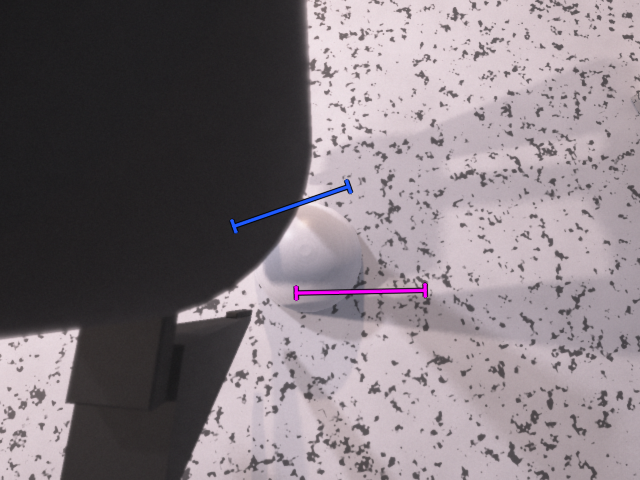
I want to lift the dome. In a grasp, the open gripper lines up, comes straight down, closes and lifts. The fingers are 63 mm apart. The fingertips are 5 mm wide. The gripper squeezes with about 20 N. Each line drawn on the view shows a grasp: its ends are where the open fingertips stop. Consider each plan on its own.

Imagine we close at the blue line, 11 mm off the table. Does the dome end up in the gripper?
No.

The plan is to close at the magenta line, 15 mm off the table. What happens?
A finger hits the dome on the way in.

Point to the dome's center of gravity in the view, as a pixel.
[306, 254]
